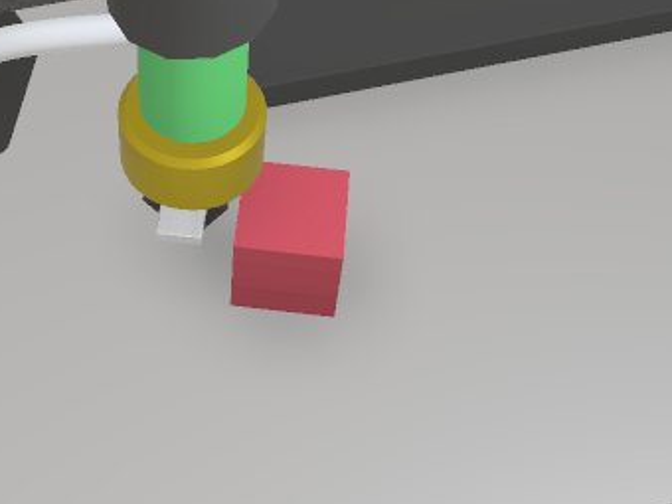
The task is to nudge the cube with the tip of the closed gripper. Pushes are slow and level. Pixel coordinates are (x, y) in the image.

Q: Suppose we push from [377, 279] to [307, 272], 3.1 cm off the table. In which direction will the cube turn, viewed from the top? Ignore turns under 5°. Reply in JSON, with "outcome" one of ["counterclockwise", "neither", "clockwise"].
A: {"outcome": "clockwise"}
